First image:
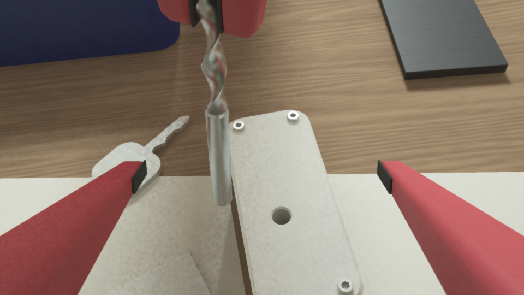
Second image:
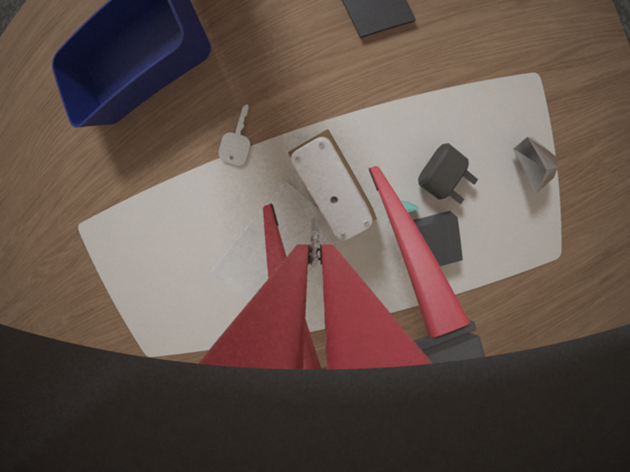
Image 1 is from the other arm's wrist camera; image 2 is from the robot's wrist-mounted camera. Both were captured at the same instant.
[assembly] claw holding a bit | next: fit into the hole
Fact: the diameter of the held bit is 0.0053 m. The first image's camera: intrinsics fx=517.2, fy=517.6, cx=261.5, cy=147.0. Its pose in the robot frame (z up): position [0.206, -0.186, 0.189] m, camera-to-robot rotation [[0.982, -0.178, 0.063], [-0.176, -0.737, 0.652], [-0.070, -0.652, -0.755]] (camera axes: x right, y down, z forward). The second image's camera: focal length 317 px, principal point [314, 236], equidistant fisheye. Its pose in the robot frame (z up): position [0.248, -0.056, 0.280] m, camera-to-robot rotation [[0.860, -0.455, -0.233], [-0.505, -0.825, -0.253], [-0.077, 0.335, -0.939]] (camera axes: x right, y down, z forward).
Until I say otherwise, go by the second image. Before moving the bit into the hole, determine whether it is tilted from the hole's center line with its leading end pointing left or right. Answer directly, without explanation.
left
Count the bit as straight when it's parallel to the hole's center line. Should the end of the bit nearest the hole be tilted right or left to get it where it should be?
right
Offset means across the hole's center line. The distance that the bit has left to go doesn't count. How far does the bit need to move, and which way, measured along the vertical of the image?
10.6 mm toward the top
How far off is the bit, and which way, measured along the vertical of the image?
10.6 mm toward the bottom
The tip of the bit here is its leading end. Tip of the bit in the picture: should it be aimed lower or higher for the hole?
higher
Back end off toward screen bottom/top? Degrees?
Toward screen top, 3°
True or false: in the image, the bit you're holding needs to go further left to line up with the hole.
False
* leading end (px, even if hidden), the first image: [222, 199]
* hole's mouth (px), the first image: [281, 215]
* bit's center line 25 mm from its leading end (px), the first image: [218, 137]
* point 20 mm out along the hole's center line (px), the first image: [278, 175]
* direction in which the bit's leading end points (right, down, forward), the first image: [-0.02, 0.67, 0.75]
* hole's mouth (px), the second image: [334, 200]
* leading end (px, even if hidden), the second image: [315, 221]
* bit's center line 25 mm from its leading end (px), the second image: [315, 231]
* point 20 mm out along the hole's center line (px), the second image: [333, 207]
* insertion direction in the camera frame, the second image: [0.08, -0.34, 0.94]
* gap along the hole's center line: 17.7 mm
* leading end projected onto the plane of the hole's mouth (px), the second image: [316, 214]
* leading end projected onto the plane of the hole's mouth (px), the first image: [230, 233]
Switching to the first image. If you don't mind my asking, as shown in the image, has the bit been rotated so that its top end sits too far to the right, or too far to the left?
Its top end sits 5° too far to the right.
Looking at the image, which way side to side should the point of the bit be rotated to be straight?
Right
